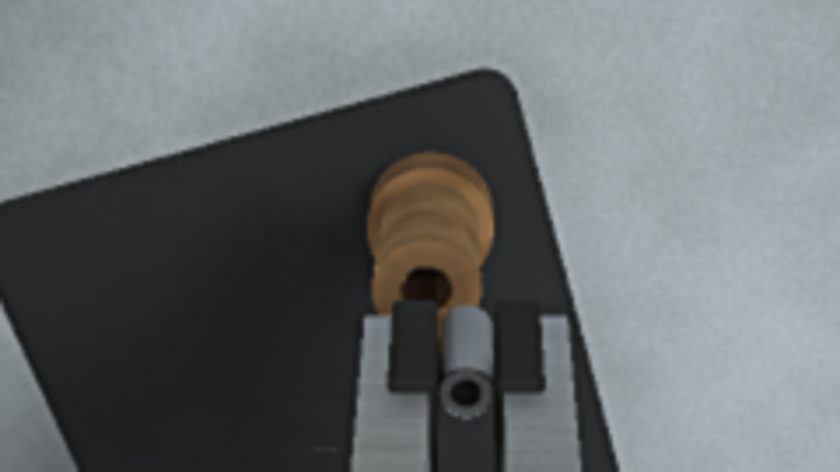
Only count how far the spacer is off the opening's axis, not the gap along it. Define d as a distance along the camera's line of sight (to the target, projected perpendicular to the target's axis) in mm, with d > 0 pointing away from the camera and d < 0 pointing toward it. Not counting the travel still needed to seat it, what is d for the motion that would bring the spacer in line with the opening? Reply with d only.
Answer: 2.1
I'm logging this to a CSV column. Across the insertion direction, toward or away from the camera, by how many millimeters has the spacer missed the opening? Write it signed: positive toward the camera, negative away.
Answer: 2.1
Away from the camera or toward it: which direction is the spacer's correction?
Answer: Away from the camera.
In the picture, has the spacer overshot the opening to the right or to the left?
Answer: It has overshot to the right.
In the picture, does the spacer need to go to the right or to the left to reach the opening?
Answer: It needs to go to the left.
